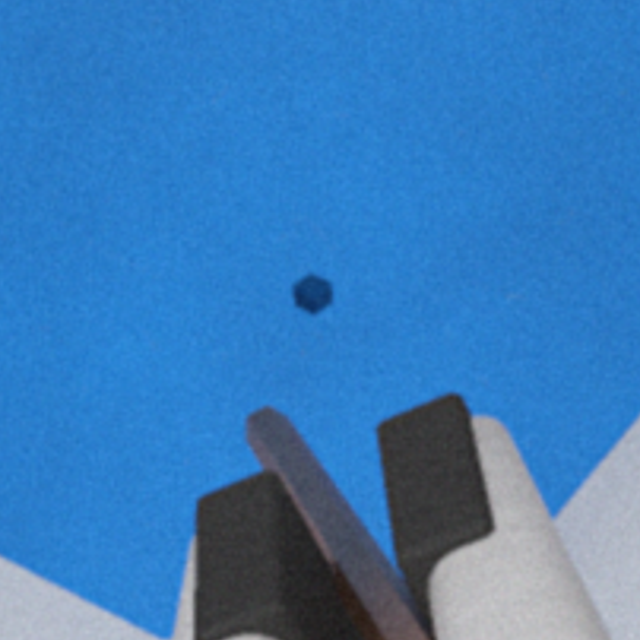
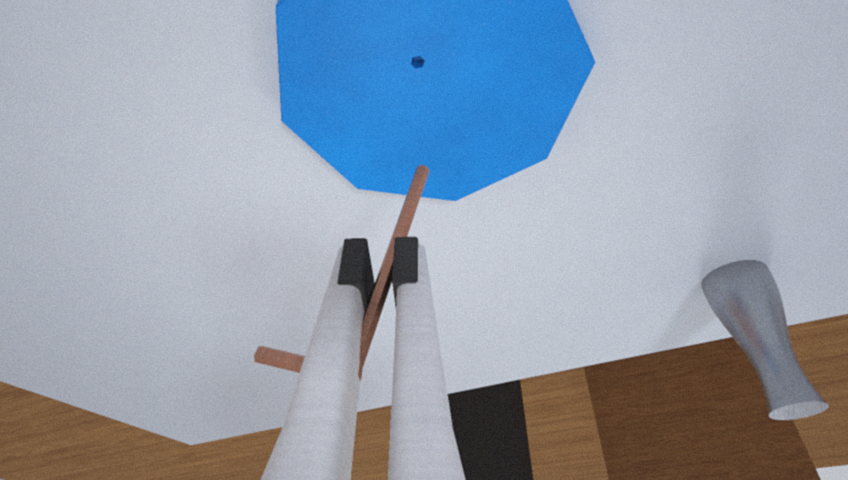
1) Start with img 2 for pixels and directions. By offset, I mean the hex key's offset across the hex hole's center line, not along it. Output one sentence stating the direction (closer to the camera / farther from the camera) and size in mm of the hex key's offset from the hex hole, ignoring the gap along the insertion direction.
The hex key is 7 mm farther from the camera.

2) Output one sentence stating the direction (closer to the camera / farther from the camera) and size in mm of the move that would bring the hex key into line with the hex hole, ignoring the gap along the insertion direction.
Move it 7 mm closer to the camera.

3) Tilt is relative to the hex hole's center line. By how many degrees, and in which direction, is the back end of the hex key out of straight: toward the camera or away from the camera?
4°, away from the camera

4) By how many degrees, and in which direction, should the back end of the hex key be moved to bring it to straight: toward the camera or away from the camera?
4°, toward the camera

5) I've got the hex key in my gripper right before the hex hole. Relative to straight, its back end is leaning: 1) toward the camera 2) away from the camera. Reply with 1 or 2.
2

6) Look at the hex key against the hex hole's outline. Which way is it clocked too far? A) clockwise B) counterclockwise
A

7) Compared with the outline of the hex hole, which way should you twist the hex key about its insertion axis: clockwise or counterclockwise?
Twist it counterclockwise.

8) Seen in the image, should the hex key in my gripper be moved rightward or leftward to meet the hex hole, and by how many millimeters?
Leftward, 2 mm

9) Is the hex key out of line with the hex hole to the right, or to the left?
right

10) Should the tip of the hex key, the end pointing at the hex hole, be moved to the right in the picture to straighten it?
No

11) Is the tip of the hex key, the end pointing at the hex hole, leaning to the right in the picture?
Yes
